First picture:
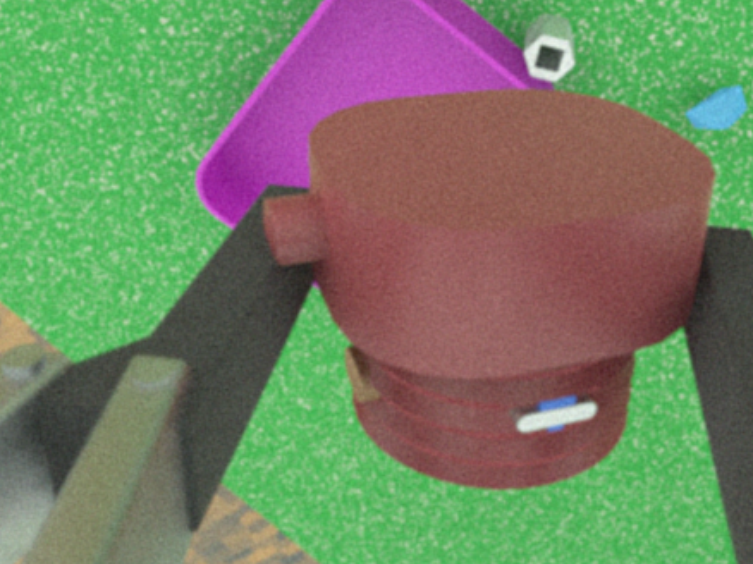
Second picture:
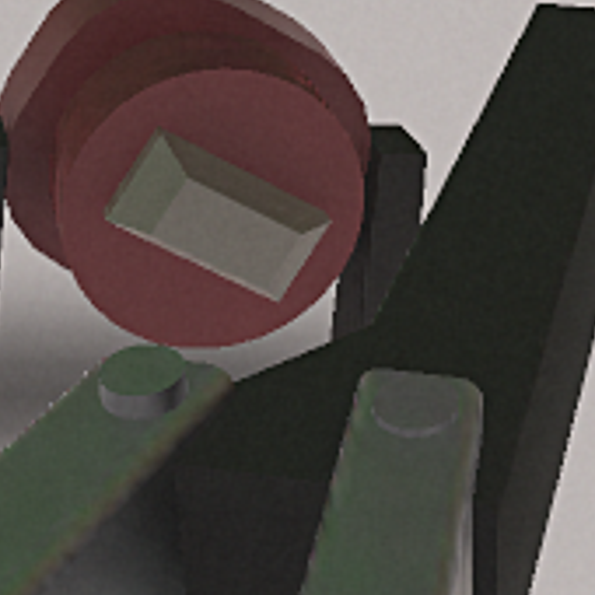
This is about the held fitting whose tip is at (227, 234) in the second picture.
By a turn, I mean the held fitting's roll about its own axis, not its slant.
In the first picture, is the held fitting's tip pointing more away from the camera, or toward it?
Away
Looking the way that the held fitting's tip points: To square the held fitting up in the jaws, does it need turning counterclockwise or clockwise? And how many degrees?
Clockwise, 26°
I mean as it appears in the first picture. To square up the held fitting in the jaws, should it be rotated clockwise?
Yes
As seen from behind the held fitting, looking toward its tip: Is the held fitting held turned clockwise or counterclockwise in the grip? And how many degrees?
Counterclockwise, 26°
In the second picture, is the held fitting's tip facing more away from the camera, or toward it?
Toward
